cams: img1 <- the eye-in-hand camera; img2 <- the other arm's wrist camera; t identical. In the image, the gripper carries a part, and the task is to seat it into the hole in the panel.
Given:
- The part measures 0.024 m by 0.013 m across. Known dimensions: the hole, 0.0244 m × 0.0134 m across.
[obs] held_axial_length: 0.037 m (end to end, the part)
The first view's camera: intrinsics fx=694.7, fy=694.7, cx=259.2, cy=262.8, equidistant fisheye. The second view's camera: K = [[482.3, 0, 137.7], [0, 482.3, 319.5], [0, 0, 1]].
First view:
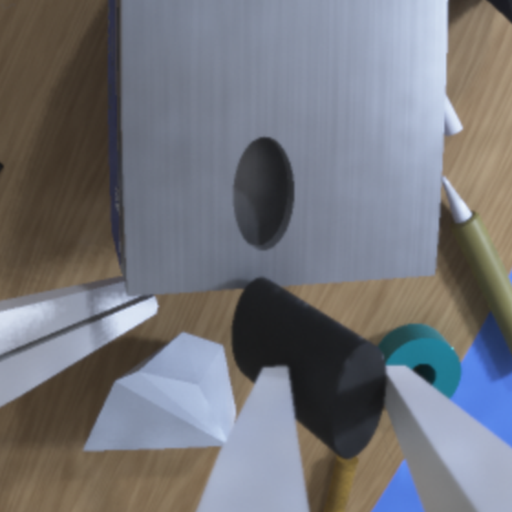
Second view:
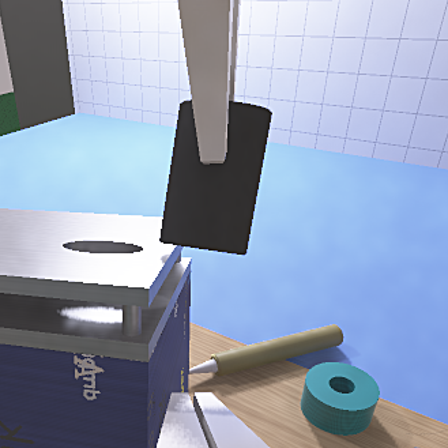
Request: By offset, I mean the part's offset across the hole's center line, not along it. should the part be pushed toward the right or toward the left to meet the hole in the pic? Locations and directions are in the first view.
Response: toward the right
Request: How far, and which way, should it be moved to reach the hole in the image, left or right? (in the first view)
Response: 2 mm right
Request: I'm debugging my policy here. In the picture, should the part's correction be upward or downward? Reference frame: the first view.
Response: Upward
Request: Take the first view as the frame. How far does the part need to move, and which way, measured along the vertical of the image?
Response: 29 mm toward the top
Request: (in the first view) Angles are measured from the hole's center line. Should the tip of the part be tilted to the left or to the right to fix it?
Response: The tip should be tilted to the right.
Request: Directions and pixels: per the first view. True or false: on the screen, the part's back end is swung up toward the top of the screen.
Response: False
